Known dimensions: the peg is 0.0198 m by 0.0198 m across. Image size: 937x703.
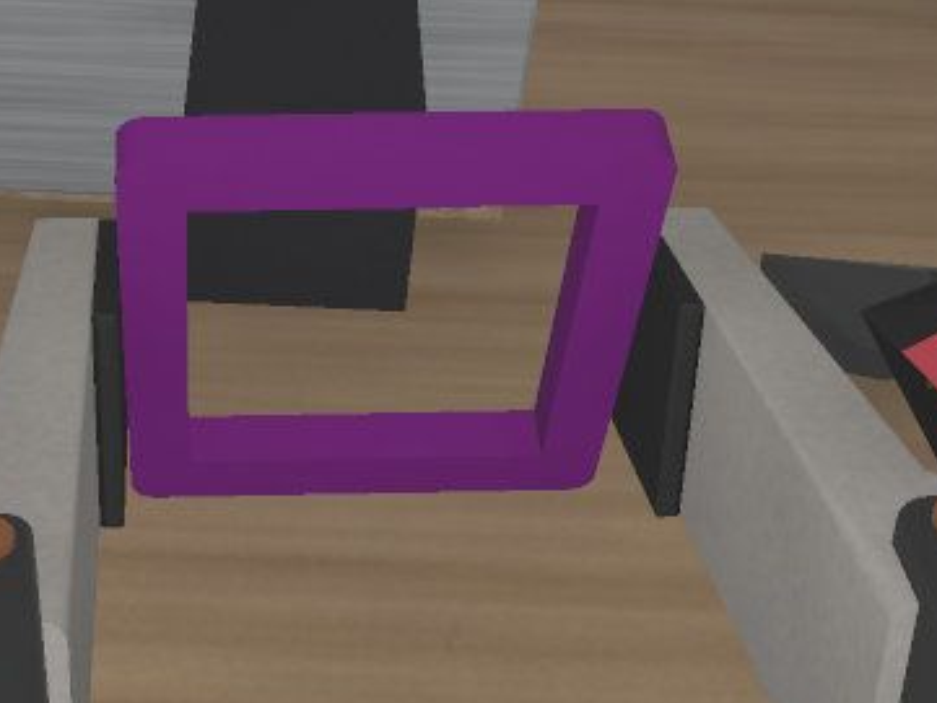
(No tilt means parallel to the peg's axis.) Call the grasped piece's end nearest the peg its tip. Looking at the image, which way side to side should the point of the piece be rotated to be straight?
Right
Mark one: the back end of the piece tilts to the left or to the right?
right
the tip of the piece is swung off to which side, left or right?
left
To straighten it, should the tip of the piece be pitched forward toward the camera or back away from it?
The tip should be pitched back away from the camera.
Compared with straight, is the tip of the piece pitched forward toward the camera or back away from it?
The tip is pitched forward toward the camera.
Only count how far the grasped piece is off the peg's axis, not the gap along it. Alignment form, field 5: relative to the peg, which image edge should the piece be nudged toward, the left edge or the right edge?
Left edge
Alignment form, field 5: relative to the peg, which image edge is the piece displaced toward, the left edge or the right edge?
Right edge
